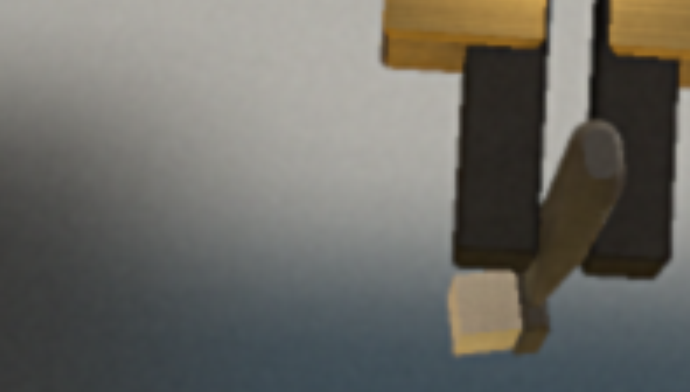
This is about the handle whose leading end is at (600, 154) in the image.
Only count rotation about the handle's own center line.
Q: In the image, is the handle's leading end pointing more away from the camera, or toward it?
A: toward
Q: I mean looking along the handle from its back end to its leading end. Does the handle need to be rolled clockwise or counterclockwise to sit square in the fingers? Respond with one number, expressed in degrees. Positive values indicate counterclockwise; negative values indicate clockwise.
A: +10
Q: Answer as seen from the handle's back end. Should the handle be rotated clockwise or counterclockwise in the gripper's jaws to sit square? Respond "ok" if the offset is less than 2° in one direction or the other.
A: counterclockwise
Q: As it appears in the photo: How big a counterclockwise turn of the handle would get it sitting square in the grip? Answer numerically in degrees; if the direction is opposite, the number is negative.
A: -10
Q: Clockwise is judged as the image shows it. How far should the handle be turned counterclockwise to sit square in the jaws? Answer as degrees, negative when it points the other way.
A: -10
